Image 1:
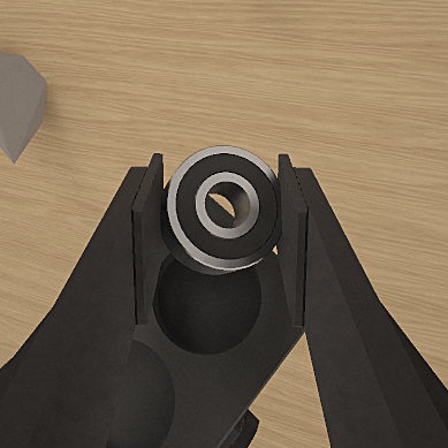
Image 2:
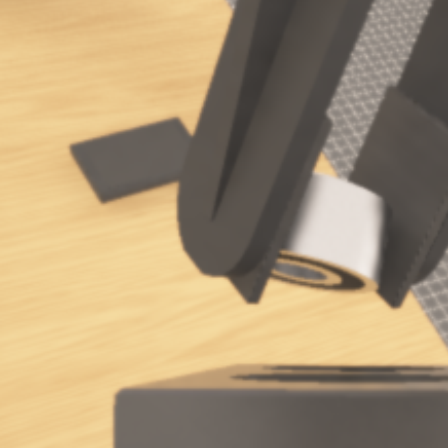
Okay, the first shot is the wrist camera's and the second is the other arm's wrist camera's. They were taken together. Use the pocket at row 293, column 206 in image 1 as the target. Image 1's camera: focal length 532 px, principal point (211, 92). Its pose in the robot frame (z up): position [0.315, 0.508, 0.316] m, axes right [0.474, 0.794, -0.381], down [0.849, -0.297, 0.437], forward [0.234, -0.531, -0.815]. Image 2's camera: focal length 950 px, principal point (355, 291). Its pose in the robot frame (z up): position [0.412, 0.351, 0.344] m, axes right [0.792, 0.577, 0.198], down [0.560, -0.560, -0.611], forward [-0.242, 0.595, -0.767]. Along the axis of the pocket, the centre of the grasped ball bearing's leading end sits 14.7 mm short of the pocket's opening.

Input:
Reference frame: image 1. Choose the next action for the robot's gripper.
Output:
Tilt the grasped ball bearing's tail end 14° left, pivoting on its leading end. Shift the grasped ball bearing 2 mm left and 16 mm down in the image. Then slide it straight in.
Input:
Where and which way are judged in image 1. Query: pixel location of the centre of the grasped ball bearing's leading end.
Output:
(213, 215)
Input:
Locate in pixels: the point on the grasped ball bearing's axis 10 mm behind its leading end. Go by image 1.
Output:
(224, 206)
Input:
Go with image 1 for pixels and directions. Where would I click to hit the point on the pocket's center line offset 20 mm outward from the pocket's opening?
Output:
(203, 288)
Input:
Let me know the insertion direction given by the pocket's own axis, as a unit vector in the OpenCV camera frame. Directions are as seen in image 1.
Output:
[0.02, 0.40, 0.91]
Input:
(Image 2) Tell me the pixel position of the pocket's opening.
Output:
(353, 368)
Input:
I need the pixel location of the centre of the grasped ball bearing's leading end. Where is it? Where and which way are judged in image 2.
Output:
(297, 271)
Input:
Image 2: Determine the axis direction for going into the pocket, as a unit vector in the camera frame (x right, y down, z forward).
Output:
[-0.01, 1.00, -0.05]
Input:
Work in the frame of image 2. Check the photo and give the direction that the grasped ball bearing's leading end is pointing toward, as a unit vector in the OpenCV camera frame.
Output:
[-0.20, 0.96, -0.19]
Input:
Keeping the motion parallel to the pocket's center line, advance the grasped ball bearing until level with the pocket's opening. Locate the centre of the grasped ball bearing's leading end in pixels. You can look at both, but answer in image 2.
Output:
(297, 364)
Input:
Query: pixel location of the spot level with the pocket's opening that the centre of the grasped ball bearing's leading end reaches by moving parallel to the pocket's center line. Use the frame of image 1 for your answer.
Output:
(214, 226)
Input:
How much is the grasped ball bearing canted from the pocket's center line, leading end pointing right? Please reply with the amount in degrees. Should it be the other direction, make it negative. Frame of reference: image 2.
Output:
-11
